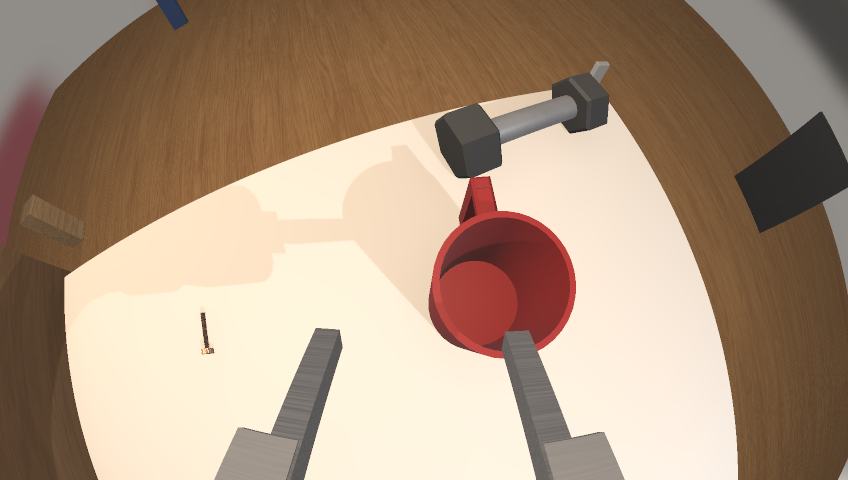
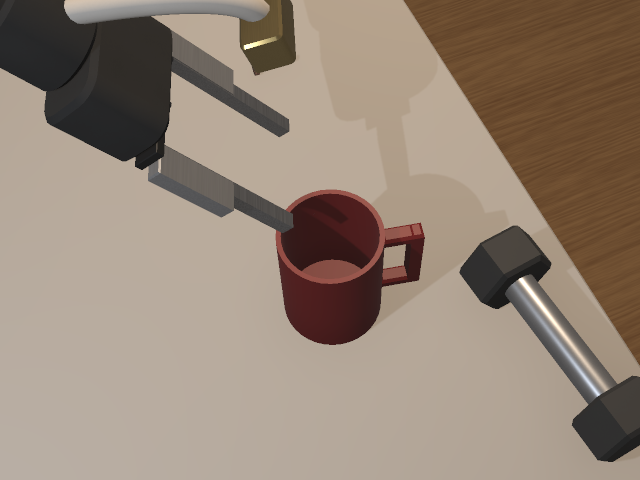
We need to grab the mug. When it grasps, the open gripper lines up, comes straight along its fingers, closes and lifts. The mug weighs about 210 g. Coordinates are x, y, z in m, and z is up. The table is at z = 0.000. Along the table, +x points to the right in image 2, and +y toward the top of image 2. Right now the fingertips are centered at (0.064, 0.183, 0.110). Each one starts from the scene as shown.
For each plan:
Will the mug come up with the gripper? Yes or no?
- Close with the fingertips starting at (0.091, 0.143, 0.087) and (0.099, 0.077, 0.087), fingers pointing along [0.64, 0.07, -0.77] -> Yes
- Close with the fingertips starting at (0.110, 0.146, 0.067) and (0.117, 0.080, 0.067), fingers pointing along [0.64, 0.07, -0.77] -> Yes
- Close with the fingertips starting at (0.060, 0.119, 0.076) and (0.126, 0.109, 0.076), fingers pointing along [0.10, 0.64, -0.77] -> No
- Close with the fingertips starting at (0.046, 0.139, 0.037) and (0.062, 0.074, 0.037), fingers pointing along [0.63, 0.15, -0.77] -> No
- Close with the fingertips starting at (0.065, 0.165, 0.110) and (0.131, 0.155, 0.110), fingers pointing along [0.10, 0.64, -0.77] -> No
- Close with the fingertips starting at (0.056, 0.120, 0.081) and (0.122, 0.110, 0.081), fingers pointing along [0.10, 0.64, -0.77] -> No
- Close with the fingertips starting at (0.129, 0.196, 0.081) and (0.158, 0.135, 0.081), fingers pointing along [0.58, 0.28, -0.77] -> Yes
